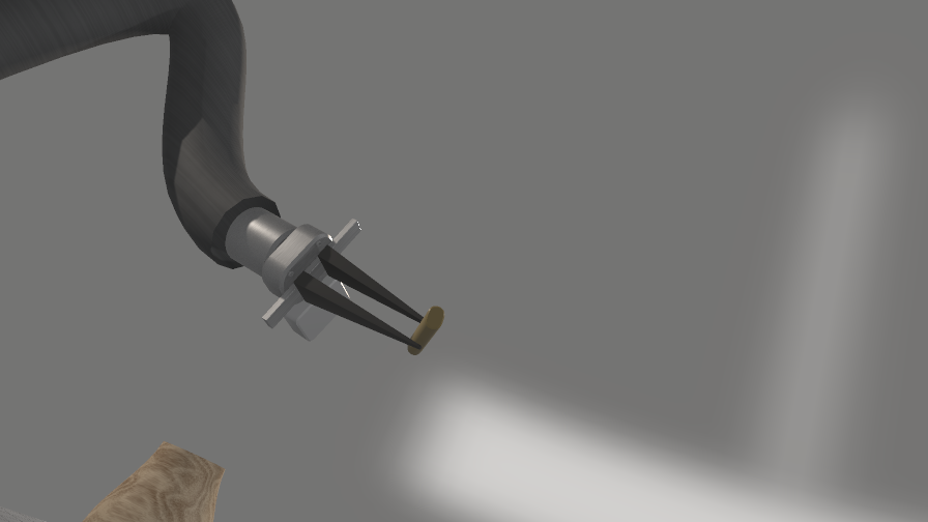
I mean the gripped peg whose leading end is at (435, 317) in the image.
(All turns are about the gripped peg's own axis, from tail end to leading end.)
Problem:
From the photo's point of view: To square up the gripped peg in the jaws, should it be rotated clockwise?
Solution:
yes
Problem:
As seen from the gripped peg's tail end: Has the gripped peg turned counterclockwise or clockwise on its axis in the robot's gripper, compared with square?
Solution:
clockwise
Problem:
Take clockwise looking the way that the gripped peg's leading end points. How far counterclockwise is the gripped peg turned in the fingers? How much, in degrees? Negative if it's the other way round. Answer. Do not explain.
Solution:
-18
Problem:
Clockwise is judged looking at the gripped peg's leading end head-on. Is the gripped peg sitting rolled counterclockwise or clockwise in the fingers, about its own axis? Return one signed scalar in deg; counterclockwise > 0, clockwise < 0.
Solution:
18
